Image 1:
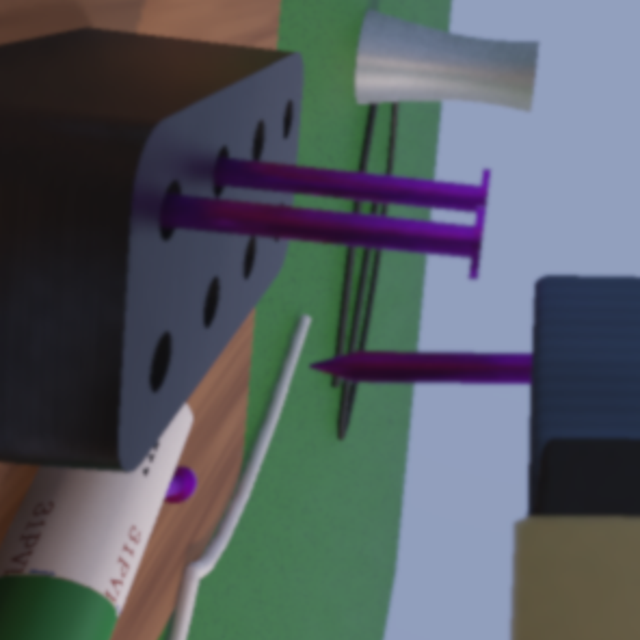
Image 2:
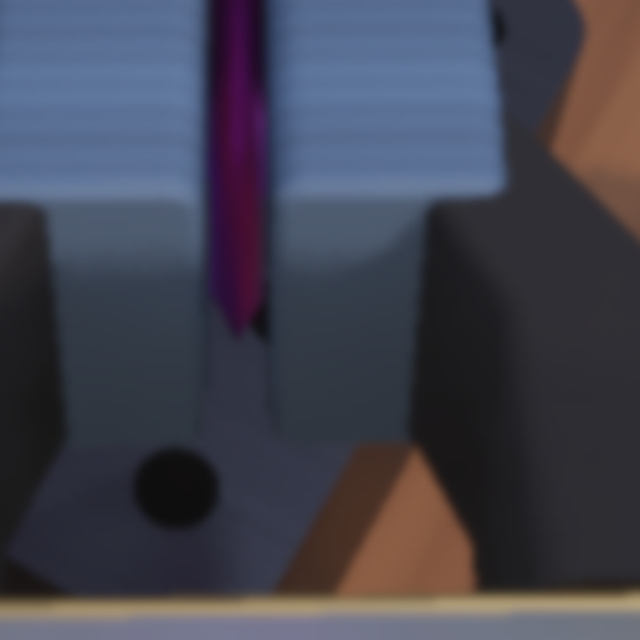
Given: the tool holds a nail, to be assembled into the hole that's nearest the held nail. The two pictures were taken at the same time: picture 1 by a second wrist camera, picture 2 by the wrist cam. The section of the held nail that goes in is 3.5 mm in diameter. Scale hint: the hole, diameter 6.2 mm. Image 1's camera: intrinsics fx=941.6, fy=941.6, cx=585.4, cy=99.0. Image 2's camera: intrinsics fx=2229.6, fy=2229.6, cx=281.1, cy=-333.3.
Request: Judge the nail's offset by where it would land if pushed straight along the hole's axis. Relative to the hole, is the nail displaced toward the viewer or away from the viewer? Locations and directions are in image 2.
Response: Away from the viewer
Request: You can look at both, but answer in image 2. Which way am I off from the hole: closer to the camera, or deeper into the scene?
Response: Deeper into the scene.
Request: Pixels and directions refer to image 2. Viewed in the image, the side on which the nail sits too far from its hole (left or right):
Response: Right
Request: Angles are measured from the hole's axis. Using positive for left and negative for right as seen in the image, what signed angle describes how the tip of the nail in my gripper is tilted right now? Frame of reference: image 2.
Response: -5.3°
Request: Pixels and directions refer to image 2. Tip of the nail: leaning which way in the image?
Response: Right
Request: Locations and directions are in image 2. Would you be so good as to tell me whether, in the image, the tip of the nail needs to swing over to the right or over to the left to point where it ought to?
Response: It needs to swing 5.3° over to the left.
